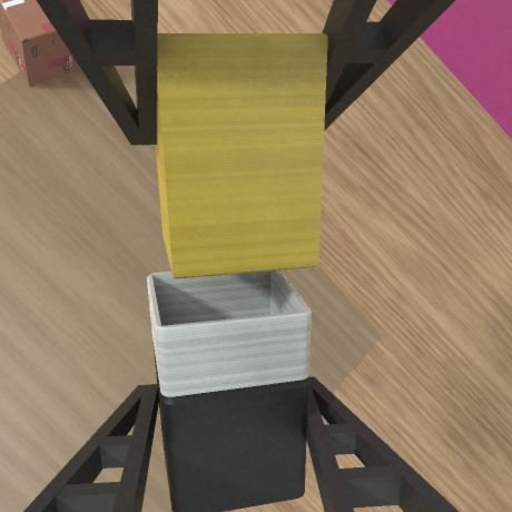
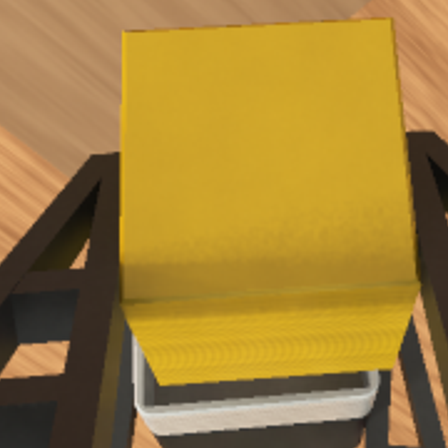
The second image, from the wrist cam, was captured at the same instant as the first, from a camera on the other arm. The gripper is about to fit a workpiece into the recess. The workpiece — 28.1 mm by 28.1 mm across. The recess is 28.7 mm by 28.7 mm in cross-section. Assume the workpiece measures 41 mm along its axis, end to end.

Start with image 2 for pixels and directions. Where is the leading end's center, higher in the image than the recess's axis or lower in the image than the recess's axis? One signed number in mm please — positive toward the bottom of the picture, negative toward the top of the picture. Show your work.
Leading end at (271, 263), recess at (251, 284)
Gap along the axis ≈ 8.7 mm
Pushed straight in, it lands at (272, 281)
Its miss has a component of 3.5 px toward the top of the picture
Scale that way ≈ 7.55 px/mm
Offset = 3.5 / 7.55 = 0.5 mm
=> -0.5
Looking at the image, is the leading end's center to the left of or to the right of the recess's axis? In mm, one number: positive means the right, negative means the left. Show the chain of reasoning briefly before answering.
Leading end at (271, 263), recess at (251, 284)
Gap along the axis ≈ 8.7 mm
Pushed straight in, it lands at (272, 281)
Its miss has a component of 20.7 px to the right
Scale that way ≈ 7.57 px/mm
Offset = 20.7 / 7.57 = 2.7 mm
=> 2.7
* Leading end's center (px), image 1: (234, 251)
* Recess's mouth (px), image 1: (223, 291)
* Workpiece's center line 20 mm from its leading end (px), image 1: (231, 153)
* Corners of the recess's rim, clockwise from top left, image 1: (151, 274), (270, 264), (306, 310), (161, 325)
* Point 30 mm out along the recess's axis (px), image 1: (217, 147)
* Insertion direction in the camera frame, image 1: [0.01, 0.91, 0.42]
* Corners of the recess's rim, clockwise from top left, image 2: (141, 188), (350, 173), (370, 387), (143, 407)
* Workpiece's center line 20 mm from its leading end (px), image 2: (268, 214)
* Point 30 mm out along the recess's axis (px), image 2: (243, 214)
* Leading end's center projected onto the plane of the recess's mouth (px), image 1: (235, 289)
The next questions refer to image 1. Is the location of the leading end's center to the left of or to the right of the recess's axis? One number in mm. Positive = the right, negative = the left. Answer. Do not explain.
2.7
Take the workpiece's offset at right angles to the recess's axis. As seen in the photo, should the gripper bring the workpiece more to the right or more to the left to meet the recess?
It should bring it more to the left.
